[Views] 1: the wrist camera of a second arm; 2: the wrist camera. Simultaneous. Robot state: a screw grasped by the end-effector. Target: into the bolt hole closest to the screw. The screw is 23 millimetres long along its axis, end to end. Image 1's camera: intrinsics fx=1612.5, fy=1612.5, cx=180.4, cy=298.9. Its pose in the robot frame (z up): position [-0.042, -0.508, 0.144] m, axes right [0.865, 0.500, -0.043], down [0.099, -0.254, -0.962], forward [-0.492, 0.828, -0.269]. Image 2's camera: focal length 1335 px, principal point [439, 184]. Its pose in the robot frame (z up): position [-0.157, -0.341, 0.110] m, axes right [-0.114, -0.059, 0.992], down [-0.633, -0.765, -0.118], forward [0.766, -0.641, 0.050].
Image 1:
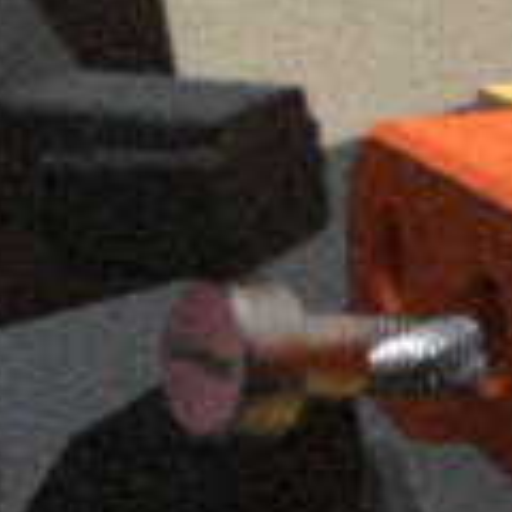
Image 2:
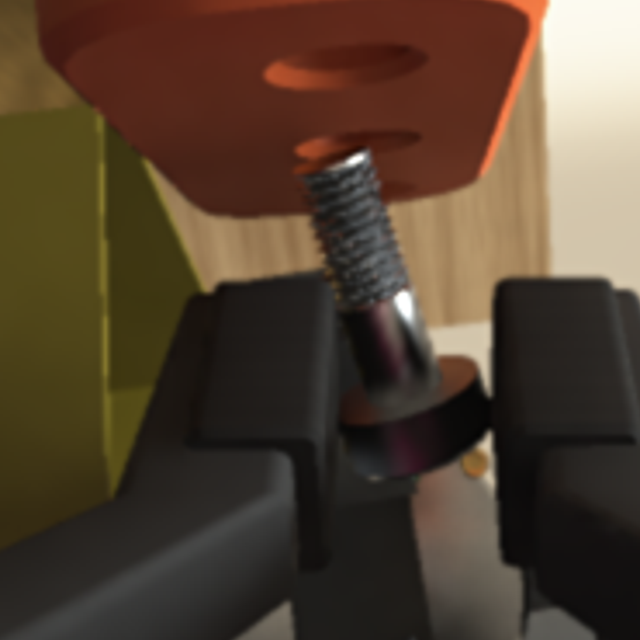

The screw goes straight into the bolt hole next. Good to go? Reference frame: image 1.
Not yet. Swing the screw's tail end 4 degrees down in the image and 22 degrees away from the camera, pivoting on its tip. Shift the screw 1.4 mm up in the image and 2.5 mm toward the camera. Then push it straight in.

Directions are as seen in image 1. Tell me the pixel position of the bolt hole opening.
[485, 333]

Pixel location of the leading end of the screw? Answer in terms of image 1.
[459, 355]

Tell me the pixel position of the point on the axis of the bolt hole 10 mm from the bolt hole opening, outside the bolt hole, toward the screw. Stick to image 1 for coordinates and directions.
[351, 346]

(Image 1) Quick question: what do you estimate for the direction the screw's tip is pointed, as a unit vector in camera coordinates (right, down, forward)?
[0.85, 0.01, 0.53]

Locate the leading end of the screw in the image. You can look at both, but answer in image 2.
[329, 159]

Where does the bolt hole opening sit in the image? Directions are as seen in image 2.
[358, 144]

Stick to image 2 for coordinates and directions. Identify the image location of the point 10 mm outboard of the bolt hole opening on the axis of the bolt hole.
[374, 281]

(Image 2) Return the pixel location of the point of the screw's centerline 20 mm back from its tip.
[413, 413]

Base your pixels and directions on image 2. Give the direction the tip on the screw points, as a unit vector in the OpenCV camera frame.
[-0.29, -0.94, -0.20]

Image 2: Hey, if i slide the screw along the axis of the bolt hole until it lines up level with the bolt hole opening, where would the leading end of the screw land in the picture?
[328, 142]

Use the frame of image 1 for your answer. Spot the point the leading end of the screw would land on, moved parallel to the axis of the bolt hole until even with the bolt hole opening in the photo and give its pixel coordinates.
[475, 353]
